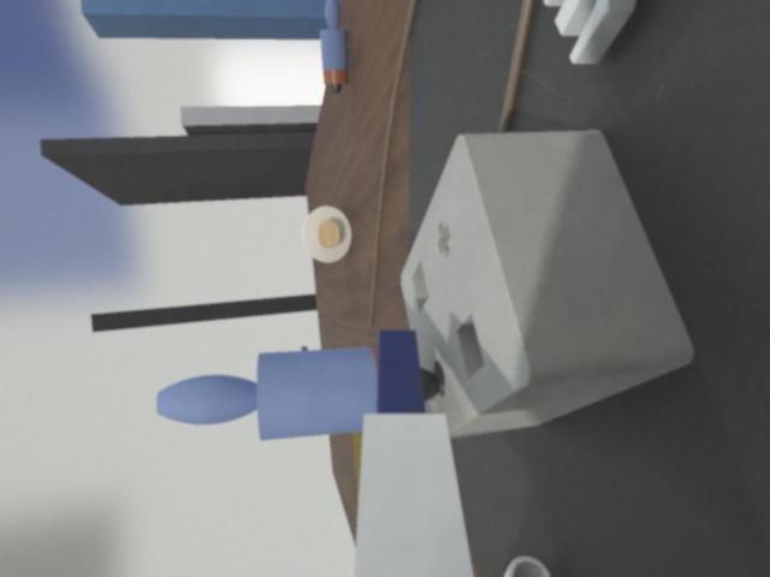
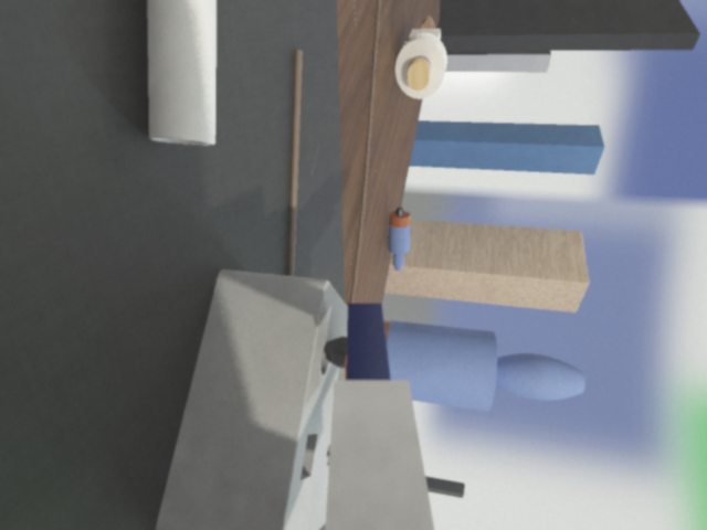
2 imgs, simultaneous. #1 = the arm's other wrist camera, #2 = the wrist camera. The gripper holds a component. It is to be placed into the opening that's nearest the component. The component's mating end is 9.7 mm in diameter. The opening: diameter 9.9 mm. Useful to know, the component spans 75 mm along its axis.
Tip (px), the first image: [436, 383]
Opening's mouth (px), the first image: [439, 378]
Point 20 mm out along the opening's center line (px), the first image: [369, 387]
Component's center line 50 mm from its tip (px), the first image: [257, 396]
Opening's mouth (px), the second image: [325, 358]
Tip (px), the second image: [327, 350]
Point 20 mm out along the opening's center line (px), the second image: [389, 366]
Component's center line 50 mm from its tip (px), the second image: [492, 371]
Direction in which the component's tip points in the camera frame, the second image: [-0.99, -0.10, 0.14]
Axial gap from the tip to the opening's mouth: 0.3 mm
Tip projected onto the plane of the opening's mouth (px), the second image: [326, 349]
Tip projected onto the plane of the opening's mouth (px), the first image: [438, 383]
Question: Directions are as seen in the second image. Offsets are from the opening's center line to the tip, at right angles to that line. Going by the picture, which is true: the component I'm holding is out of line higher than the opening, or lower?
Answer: higher
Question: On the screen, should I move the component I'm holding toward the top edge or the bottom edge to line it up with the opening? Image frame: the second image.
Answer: bottom
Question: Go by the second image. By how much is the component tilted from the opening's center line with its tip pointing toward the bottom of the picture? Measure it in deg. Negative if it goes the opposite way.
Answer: 0
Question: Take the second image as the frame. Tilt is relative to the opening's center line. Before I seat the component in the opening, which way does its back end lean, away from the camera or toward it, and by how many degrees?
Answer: Away from the camera, by 4 degrees.
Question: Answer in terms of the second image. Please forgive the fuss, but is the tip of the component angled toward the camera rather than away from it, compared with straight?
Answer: Yes
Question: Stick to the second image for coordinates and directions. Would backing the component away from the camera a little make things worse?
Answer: No
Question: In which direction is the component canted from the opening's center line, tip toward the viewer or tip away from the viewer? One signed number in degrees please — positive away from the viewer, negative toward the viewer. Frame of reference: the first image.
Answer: -1
